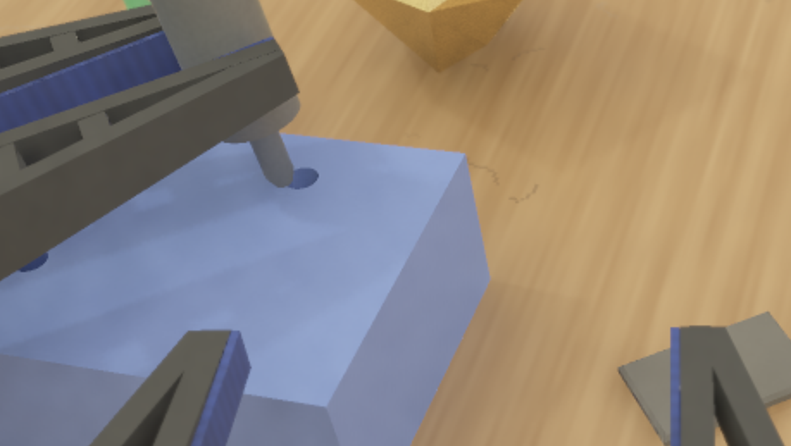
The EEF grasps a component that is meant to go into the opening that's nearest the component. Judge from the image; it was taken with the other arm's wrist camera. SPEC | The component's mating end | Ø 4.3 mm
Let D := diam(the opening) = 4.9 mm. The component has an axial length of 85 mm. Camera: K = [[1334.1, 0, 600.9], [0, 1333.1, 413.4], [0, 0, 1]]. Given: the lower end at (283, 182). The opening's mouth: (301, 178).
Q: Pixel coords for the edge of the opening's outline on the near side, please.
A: (304, 188)
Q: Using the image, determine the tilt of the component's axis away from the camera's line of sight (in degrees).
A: 60 deg
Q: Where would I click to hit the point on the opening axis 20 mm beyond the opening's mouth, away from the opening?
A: (263, 57)
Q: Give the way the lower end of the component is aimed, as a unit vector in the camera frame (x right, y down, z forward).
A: [0.19, 0.70, 0.69]
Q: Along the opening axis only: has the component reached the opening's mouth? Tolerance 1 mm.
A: Yes
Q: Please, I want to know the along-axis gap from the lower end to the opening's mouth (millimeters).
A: 0.4 mm
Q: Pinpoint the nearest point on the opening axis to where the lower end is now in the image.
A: (301, 176)
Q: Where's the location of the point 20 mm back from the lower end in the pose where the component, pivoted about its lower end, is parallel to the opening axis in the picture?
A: (243, 61)
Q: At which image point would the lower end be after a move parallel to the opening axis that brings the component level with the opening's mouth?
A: (284, 184)
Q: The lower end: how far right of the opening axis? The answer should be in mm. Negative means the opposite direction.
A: -2.6
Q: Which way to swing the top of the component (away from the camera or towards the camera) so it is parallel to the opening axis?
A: Towards
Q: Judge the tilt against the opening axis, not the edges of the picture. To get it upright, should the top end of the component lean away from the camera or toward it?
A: toward
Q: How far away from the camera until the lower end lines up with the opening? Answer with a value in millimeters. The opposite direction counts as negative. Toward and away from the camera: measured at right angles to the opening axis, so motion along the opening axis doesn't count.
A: 0.4
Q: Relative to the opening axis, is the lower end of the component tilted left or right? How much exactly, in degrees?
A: Right, 4 deg
